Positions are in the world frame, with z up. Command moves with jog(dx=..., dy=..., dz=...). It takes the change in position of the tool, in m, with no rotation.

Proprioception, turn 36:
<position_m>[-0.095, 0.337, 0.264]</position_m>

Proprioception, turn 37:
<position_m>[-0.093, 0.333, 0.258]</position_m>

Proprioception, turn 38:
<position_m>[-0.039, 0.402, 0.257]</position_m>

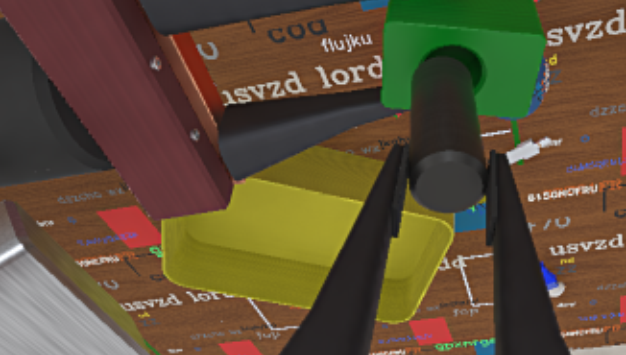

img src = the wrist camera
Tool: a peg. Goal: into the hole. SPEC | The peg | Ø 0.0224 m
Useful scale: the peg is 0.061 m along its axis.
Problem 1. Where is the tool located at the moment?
[-0.039, 0.402, 0.257]
